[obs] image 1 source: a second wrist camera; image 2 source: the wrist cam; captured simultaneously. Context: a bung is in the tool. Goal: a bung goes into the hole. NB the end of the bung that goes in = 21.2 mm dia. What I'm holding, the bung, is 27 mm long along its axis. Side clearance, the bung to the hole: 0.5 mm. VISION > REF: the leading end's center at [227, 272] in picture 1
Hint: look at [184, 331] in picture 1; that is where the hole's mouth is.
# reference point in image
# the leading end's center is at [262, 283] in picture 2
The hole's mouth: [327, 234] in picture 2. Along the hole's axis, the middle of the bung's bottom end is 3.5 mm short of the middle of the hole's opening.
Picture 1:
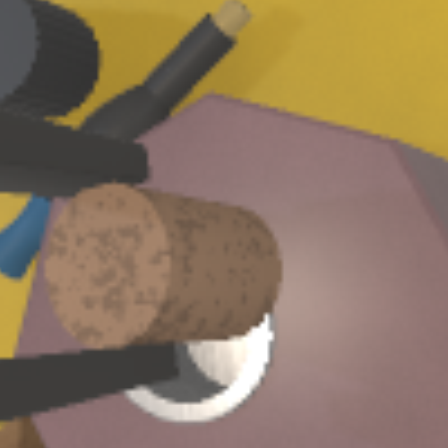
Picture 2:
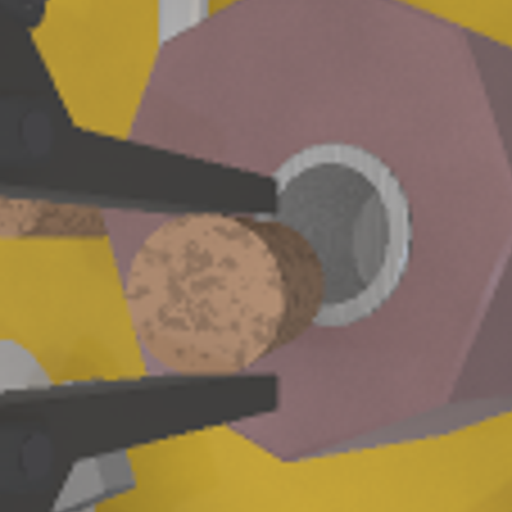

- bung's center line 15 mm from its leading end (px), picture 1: [162, 268]
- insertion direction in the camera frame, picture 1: [0.29, 0.00, 0.96]
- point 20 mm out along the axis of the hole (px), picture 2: [253, 226]
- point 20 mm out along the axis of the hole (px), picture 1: [131, 338]
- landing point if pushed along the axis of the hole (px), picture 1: [235, 272]
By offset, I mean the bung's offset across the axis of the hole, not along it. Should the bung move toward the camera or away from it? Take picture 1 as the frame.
away
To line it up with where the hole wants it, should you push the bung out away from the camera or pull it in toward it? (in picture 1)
Push out
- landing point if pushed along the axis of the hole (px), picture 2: [274, 284]
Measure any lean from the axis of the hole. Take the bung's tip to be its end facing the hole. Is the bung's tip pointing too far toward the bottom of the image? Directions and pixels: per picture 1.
Yes
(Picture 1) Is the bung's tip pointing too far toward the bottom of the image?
Yes
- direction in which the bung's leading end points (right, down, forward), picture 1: [0.57, 0.04, 0.82]
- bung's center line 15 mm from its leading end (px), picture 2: [231, 290]
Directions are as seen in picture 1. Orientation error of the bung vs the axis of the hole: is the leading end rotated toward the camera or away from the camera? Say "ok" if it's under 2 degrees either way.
toward
